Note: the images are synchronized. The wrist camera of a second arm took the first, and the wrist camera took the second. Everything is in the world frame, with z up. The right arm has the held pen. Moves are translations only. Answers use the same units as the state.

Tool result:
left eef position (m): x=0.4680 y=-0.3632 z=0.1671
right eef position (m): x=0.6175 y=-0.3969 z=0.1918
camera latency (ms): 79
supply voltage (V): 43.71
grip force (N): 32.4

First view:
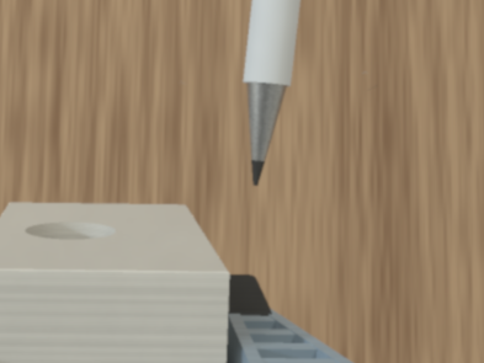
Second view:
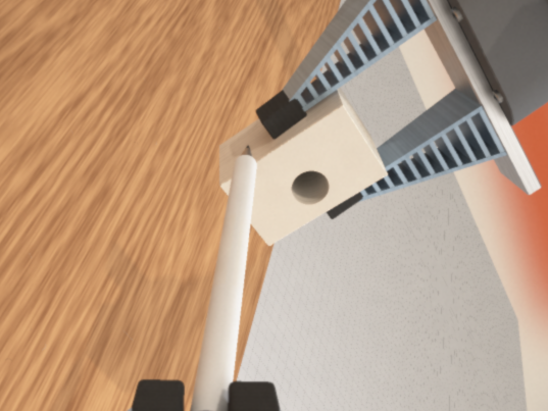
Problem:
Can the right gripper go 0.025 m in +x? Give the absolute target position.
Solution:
x=0.6425 y=-0.3969 z=0.1918
